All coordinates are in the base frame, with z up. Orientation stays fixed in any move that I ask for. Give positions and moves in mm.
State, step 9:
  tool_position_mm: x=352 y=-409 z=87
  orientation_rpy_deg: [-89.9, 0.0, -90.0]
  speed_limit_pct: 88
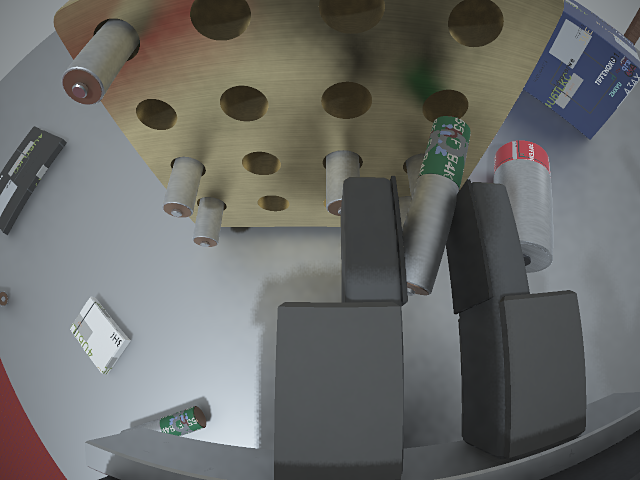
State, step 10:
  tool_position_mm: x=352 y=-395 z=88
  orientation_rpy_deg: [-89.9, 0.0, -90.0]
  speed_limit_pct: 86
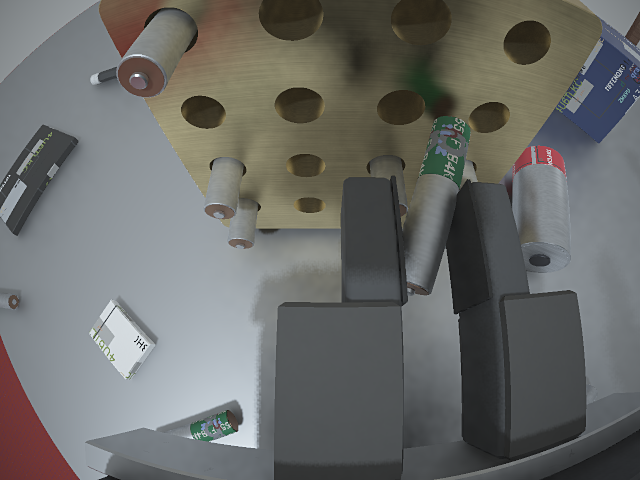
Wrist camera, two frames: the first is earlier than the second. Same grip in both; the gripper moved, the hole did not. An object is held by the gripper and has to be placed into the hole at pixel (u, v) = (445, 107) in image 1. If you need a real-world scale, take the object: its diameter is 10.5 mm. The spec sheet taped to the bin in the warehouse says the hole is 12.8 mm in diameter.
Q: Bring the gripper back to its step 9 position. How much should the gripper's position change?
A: x=0 y=-14 z=-1
